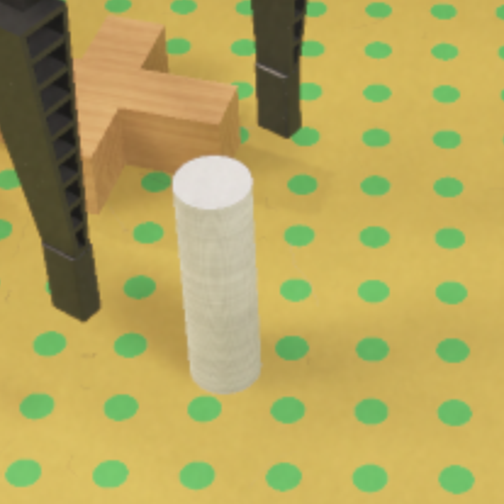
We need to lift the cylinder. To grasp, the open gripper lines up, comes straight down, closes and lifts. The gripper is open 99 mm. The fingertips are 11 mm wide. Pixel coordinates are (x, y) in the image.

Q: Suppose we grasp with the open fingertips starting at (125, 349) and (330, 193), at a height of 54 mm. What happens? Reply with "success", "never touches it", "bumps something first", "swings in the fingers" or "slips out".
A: success
